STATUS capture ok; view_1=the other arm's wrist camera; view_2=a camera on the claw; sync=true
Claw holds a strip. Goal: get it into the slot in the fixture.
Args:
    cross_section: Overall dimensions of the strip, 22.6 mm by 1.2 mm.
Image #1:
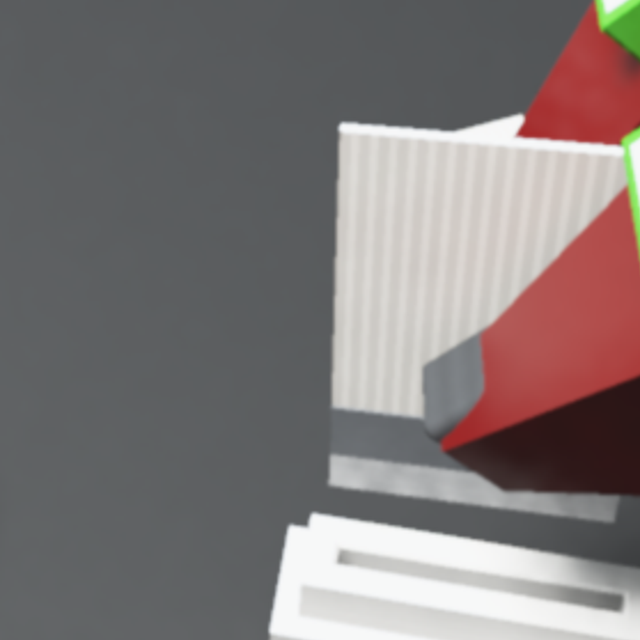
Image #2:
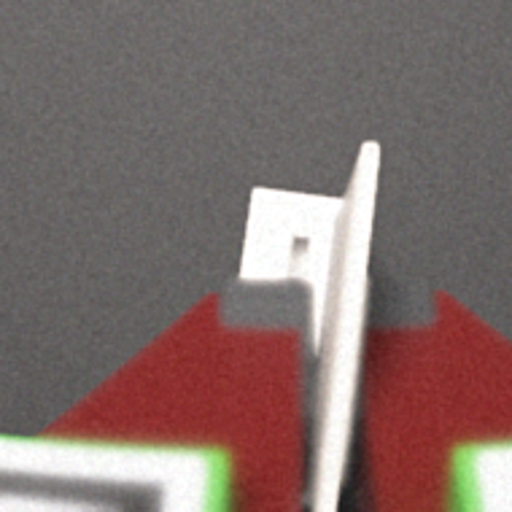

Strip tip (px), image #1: [469, 497]
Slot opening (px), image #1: [479, 577]
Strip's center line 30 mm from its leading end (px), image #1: [500, 235]
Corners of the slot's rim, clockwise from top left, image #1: [339, 544], [625, 593], [625, 611], [336, 562]
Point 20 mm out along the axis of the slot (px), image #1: [509, 424]
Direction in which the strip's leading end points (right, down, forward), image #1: [0.10, 0.72, 0.69]
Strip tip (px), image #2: [324, 341]
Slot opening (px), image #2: [285, 351]
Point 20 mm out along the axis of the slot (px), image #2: [283, 362]
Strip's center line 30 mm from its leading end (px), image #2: [340, 341]
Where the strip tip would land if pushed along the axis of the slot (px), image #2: [322, 339]
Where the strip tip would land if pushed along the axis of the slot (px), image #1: [461, 541]

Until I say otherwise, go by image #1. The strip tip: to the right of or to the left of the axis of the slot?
Left

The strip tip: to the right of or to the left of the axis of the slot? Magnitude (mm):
Left, 2 mm

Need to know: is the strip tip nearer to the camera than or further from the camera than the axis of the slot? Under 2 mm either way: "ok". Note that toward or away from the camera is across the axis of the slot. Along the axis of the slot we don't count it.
Further

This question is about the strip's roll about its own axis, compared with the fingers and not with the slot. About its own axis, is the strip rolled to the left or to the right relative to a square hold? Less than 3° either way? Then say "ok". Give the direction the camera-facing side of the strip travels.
Left
